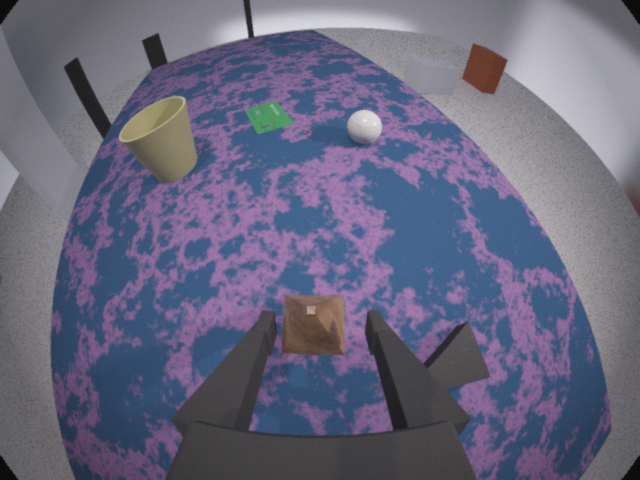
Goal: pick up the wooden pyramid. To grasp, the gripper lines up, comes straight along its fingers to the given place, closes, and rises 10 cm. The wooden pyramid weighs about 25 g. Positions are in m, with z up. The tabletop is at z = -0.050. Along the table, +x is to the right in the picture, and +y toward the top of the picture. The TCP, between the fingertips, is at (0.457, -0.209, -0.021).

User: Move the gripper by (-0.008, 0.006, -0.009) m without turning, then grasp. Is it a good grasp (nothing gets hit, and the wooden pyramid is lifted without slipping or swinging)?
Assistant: Yes

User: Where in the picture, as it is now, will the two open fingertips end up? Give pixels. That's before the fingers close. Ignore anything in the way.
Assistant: (267, 316) and (351, 317)
